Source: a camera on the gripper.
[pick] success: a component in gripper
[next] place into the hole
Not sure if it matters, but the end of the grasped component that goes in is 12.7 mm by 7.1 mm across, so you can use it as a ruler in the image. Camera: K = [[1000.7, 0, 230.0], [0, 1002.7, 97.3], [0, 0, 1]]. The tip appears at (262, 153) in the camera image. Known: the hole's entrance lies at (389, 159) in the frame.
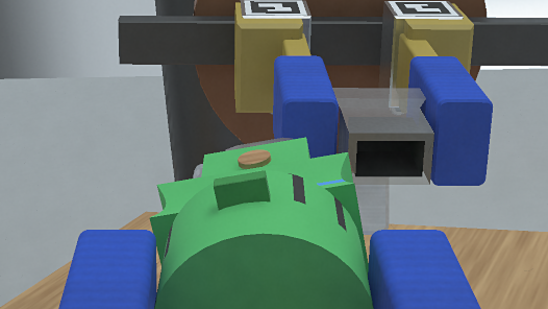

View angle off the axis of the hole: 25°
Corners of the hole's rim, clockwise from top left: (357, 140), (425, 141), (422, 177), (355, 177)
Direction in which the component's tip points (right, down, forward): [0.03, -0.34, 0.94]
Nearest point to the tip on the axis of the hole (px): (390, 159)
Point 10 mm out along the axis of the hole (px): (399, 180)
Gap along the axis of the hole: 0.0004 m
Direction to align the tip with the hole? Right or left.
Right
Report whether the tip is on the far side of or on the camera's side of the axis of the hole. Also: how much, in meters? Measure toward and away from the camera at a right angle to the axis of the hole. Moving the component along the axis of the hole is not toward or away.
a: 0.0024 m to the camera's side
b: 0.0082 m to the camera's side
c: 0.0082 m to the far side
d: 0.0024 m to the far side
b
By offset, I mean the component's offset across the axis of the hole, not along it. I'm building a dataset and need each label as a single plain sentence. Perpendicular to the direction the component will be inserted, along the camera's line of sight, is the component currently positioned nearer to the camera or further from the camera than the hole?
It is positioned nearer to the camera.
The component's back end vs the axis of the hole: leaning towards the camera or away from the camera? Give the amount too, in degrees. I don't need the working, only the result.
0°
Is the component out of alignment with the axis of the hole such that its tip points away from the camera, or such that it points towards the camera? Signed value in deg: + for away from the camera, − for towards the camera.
0
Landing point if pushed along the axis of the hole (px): (262, 152)
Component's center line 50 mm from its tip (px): (263, 289)
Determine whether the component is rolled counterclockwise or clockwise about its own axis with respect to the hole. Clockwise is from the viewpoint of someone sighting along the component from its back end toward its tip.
Counterclockwise
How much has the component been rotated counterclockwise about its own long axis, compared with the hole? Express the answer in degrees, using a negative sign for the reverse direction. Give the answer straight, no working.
12
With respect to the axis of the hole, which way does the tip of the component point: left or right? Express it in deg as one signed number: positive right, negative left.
3
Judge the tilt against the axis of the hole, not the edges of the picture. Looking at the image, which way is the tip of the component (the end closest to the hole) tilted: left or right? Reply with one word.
right
